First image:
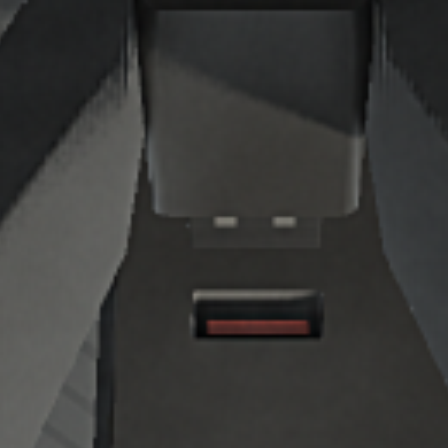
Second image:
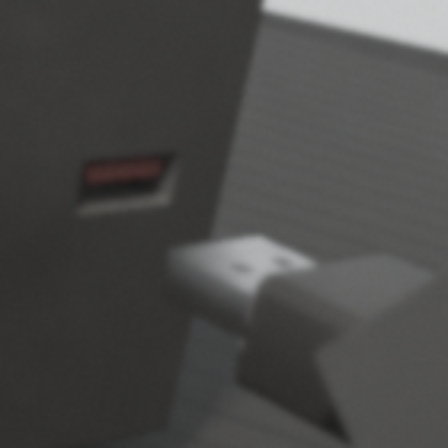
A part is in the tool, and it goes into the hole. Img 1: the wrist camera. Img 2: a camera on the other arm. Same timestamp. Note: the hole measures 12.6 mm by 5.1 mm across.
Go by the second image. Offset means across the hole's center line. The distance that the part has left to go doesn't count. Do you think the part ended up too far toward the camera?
No

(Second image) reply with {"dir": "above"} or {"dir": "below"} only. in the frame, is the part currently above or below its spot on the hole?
{"dir": "below"}

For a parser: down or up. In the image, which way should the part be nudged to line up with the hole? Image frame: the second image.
up

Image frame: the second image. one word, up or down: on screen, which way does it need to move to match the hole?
up
